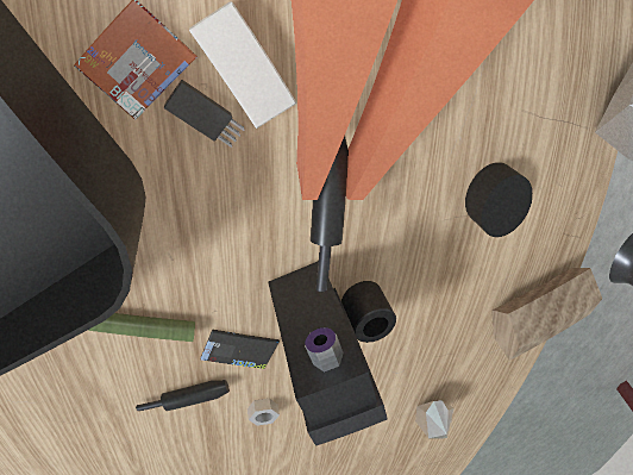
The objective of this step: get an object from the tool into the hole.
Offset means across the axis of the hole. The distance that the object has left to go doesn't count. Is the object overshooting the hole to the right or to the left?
right

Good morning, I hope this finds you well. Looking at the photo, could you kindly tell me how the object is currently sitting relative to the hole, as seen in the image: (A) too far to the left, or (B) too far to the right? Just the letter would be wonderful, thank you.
B

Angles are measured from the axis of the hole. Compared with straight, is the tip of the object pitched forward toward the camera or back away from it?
The tip is pitched forward toward the camera.

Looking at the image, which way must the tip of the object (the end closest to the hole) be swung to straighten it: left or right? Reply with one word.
right

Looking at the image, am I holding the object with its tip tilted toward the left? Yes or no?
Yes

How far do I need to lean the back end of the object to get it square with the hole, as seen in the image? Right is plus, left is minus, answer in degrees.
-25°

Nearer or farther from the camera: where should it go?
nearer
